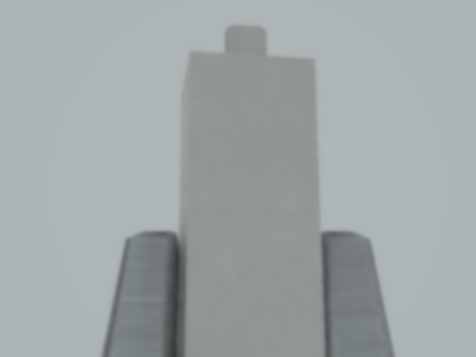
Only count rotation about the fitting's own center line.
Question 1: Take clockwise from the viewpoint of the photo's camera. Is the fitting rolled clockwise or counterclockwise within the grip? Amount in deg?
Clockwise, 8 deg
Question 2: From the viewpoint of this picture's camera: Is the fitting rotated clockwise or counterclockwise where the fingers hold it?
Clockwise
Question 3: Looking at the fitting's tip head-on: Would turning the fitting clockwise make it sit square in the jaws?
Yes
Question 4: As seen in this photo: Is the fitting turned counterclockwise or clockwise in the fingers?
Clockwise
